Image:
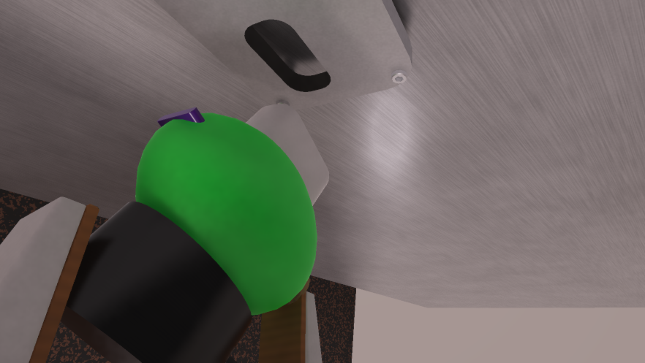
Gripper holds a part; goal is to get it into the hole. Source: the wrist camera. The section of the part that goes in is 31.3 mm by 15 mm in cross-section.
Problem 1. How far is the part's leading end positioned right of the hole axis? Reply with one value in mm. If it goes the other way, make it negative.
6.2
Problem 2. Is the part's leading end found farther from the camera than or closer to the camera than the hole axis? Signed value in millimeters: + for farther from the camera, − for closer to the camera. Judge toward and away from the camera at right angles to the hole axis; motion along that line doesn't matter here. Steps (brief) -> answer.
Tip at (296, 145), hole at (290, 59)
Gap along the axis ≈ 23.3 mm
Pushed straight in, it lands at (305, 85)
Its miss has a component of 22.4 px farther from the camera
Scale that way ≈ 1.95 px/mm
Offset = 22.4 / 1.95 = 11.5 mm
=> 11.5
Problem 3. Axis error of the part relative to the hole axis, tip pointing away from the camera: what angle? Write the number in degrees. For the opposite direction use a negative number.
17
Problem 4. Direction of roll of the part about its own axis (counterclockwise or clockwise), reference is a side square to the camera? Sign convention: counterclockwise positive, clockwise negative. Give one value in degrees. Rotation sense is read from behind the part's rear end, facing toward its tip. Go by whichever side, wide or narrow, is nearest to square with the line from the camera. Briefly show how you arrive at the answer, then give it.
Across its tip, its midline runs from (273, 104) to (317, 182)
Square to the camera, that would run from (259, 114) to (332, 176)
So it's rolled about 30° clockwise
=> -30
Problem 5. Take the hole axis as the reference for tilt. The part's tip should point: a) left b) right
a
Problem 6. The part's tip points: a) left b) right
b
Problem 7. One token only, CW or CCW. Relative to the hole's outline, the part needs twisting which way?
CW
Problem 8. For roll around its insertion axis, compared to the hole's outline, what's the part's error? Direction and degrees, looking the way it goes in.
Counterclockwise 5°
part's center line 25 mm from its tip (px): (251, 199)
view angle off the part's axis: 49°
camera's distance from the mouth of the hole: 12.6 cm
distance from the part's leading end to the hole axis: 13.0 mm
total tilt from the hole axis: 29°
